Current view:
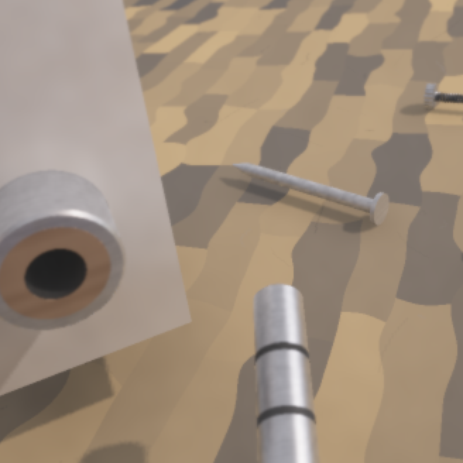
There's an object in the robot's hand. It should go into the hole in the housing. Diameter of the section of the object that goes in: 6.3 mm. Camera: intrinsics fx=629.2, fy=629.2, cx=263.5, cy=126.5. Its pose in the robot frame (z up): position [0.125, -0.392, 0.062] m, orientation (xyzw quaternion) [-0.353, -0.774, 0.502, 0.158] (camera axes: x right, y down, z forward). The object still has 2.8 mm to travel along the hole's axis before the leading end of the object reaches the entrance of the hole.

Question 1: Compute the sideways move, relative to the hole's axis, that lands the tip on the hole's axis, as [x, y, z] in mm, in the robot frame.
[22.9, -9.1, 12.0]
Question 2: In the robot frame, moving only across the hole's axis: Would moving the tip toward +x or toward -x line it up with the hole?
+x
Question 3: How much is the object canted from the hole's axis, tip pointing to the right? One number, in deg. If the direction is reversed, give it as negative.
24
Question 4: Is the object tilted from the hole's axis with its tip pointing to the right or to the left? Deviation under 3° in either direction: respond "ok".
Right
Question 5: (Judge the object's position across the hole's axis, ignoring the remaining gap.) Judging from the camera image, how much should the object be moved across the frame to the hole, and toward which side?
22.3 mm toward the left
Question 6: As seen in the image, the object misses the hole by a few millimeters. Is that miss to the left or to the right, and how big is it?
To the right, 22.3 mm
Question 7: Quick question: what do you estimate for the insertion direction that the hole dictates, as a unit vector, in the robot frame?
[-0.37, -0.93, 0.00]
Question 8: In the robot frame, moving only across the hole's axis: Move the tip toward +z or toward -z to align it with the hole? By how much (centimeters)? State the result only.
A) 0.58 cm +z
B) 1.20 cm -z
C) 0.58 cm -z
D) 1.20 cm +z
D
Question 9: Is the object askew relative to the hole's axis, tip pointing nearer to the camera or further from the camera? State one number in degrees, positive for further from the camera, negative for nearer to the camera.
-8
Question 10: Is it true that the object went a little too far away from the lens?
Yes
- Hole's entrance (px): (56, 274)
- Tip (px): (277, 294)
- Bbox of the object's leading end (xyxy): [260, 283, 294, 304]
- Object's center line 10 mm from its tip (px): (282, 365)
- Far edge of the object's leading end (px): (281, 304)
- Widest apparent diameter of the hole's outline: 64 px
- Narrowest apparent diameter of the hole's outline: 49 px
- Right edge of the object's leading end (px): (294, 291)
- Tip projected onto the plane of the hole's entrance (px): (268, 281)
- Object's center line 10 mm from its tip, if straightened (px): (313, 345)
